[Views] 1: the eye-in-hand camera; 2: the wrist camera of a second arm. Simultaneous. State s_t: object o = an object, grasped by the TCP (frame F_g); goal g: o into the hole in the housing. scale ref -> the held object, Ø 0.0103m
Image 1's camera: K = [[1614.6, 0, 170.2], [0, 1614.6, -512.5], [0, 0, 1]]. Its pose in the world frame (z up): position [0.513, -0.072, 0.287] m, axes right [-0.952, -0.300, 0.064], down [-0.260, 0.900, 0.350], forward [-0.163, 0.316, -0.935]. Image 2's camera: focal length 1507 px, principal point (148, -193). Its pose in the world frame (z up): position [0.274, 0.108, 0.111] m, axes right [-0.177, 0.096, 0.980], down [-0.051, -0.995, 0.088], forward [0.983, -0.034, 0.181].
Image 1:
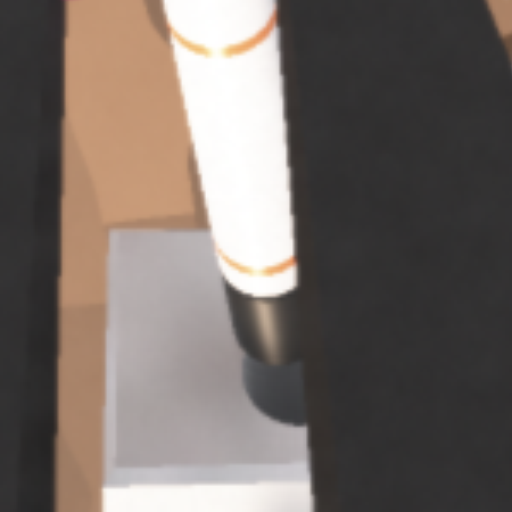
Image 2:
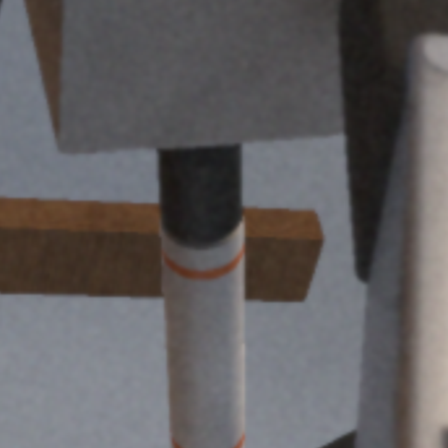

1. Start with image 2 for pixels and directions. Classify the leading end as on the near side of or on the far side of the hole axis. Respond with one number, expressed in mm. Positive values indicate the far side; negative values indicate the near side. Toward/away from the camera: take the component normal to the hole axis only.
1.5

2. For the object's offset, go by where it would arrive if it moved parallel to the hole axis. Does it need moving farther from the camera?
No.

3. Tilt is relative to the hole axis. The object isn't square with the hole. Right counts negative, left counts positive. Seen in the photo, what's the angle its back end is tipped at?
-4°

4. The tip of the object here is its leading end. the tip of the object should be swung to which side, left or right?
right

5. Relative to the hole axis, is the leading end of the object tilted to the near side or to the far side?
Near side

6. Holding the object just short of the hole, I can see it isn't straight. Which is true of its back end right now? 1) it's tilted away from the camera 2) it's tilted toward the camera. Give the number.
1
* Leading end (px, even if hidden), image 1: (279, 324)
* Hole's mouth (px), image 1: (296, 372)
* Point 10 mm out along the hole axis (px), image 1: (298, 312)
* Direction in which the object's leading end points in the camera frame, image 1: [0.14, 0.83, 0.54]
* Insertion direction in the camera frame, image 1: [0.02, 0.90, 0.44]
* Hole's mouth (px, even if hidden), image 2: (216, 91)
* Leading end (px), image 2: (199, 130)
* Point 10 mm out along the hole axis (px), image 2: (210, 163)
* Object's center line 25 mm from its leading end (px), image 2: (203, 279)
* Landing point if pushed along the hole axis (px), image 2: (202, 83)
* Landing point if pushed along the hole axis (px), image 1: (279, 362)

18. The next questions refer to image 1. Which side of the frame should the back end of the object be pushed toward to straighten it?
Right

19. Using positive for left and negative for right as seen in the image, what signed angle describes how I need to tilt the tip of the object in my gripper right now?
6°
